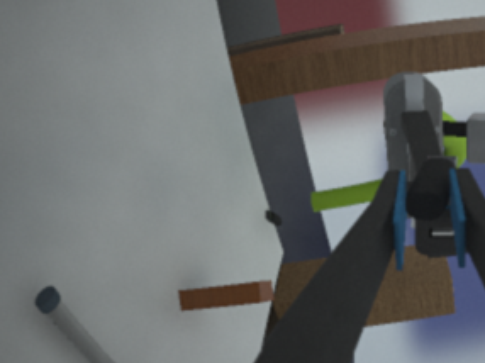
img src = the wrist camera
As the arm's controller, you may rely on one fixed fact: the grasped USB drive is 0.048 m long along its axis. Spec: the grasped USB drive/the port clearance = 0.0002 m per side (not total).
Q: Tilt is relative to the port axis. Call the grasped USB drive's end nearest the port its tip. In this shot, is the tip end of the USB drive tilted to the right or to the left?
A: It's tilted to the right.

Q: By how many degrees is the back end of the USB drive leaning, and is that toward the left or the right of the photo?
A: 9.2°, toward the left.

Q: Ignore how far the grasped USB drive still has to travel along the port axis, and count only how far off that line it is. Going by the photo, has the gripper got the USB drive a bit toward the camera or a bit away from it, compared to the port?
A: A bit toward the camera, 33.3 mm.

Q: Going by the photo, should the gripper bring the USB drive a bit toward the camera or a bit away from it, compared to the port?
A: A bit away from the camera, 33.3 mm.

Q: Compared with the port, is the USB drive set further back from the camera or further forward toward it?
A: Further forward
